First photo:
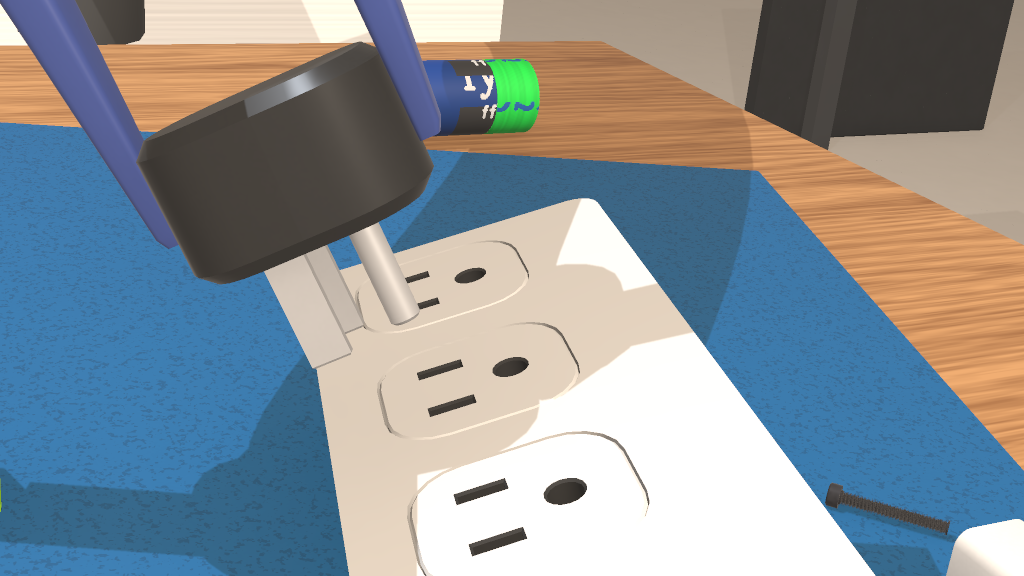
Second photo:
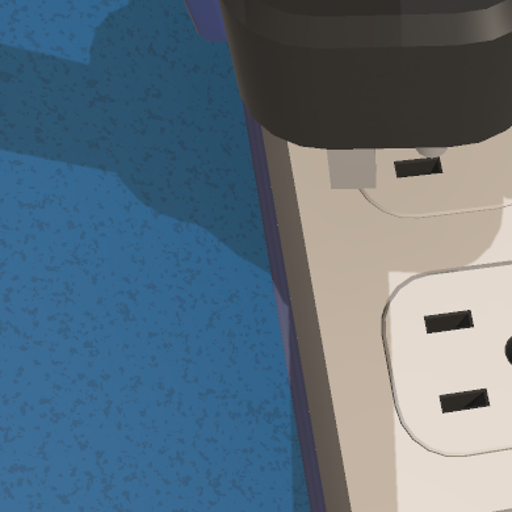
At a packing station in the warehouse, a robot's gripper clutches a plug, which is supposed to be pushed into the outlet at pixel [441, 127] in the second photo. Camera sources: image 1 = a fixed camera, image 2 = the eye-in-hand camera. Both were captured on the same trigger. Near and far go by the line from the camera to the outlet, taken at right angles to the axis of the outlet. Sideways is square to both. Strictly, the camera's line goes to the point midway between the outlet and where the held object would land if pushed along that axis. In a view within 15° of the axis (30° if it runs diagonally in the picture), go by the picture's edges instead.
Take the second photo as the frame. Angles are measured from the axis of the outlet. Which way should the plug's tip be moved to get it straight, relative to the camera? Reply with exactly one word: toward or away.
away
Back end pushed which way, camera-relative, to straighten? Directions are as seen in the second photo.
Toward the camera.
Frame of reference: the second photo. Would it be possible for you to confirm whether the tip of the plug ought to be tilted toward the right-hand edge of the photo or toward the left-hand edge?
It ought to be tilted toward the left-hand edge.
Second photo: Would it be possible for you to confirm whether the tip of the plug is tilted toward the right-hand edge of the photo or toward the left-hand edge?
It is tilted toward the right-hand edge.
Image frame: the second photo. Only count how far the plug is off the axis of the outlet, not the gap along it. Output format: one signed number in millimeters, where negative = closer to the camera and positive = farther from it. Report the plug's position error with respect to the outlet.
-15.9
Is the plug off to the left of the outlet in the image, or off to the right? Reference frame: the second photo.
It's off to the left.
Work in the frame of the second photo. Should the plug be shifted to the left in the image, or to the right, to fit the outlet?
It should be shifted to the right.
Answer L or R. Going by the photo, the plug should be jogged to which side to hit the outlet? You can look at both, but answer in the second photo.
R
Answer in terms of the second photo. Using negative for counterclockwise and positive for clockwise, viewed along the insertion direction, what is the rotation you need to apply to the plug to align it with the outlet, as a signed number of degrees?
-10°
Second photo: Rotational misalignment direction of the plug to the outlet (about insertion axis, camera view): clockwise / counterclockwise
clockwise
